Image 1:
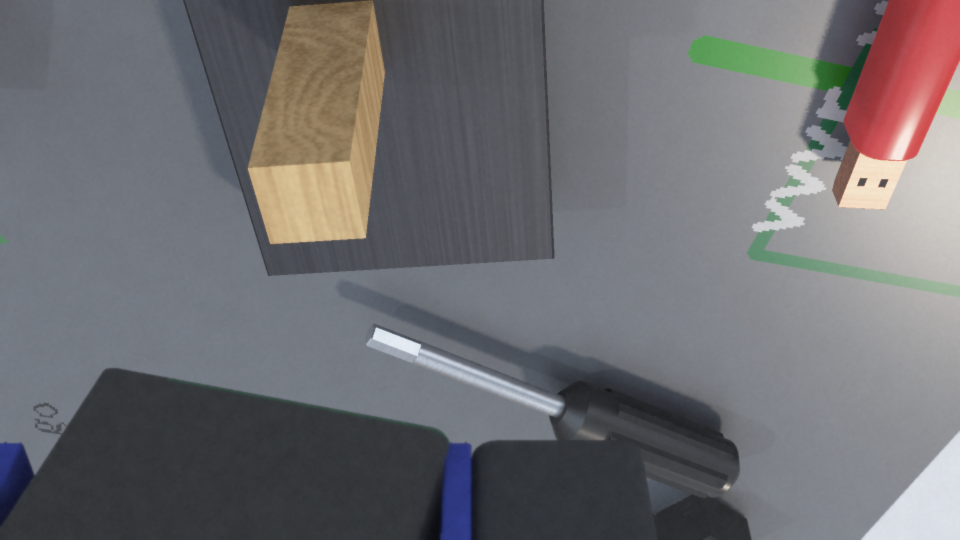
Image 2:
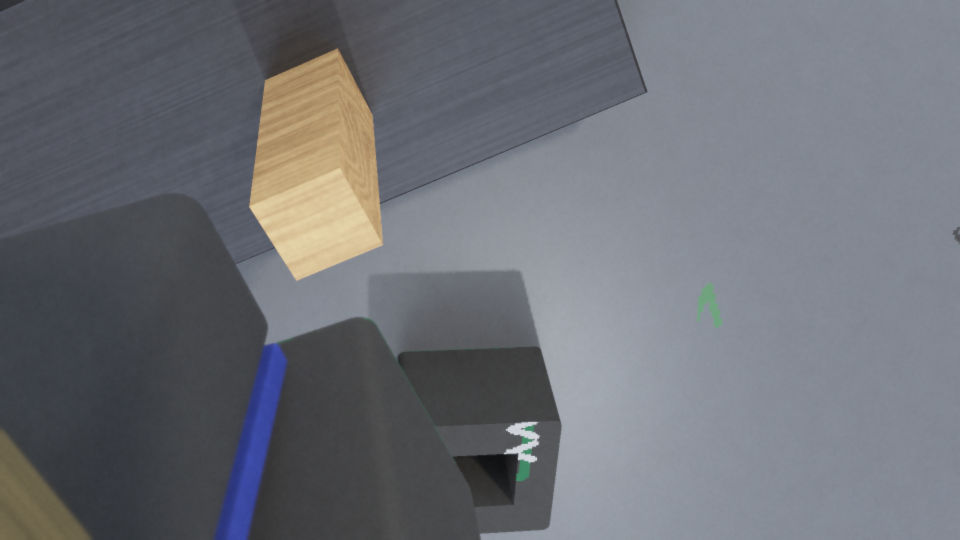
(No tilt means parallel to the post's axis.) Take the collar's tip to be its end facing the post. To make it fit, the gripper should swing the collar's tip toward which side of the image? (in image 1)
Left

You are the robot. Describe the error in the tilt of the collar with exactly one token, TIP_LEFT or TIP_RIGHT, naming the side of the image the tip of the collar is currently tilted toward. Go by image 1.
TIP_RIGHT

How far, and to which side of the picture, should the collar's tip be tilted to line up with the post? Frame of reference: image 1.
13° to the left

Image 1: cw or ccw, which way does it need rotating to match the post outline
ccw

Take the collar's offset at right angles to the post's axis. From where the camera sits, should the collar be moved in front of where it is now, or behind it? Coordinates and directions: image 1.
behind

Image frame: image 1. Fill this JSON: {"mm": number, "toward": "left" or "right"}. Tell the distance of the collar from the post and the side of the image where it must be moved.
{"mm": 3.2, "toward": "left"}

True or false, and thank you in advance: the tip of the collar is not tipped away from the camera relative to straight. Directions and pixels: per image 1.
True

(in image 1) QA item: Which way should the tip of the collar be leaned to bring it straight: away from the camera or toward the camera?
The tip should be leaned 3° away from the camera.

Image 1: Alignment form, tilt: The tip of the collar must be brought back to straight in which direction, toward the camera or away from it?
The tip must be brought back 3° away from the camera.
